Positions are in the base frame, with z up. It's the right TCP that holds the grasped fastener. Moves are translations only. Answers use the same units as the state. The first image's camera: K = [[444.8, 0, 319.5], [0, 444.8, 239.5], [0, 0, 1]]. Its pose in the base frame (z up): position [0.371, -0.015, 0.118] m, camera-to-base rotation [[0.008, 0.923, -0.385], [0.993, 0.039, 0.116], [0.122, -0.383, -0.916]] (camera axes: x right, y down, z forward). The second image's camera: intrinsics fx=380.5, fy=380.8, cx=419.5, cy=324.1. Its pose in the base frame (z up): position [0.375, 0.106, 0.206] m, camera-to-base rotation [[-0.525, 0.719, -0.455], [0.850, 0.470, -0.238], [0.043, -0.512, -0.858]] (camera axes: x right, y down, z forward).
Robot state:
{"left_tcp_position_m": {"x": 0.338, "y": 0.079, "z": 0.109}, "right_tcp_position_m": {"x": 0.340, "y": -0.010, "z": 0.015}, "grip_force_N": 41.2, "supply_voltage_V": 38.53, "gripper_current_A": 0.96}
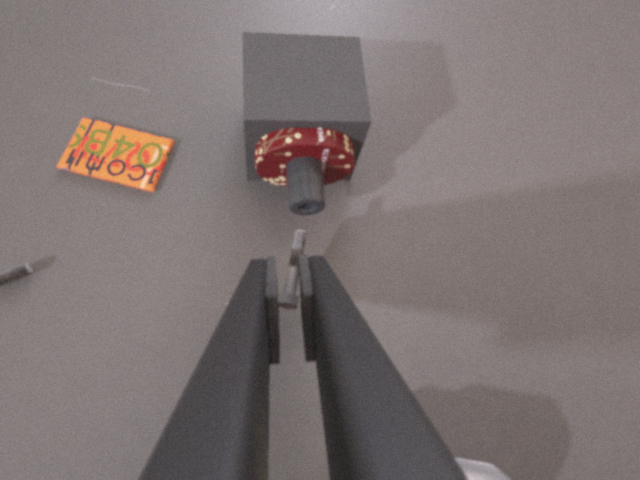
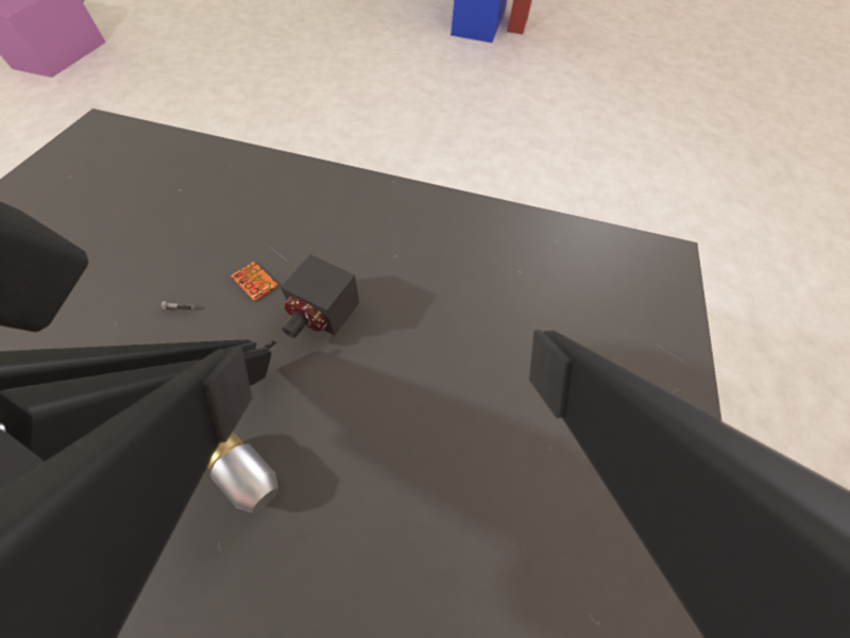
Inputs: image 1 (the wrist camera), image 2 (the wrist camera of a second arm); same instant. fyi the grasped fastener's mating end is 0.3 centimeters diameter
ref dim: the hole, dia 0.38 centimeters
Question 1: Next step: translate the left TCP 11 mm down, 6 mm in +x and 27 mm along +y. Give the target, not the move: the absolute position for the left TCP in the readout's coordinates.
{"x": 0.344, "y": 0.106, "z": 0.098}

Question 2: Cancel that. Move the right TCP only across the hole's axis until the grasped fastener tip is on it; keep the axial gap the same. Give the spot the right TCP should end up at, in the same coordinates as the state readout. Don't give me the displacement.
{"x": 0.340, "y": -0.008, "z": 0.013}
